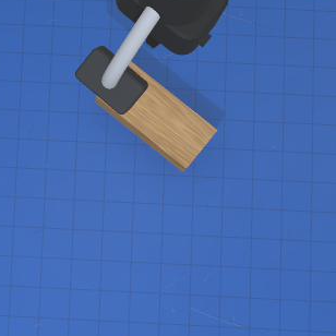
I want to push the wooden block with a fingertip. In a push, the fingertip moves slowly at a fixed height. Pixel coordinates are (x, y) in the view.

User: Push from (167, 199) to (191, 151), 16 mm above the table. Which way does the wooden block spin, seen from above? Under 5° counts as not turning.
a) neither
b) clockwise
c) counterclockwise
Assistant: c
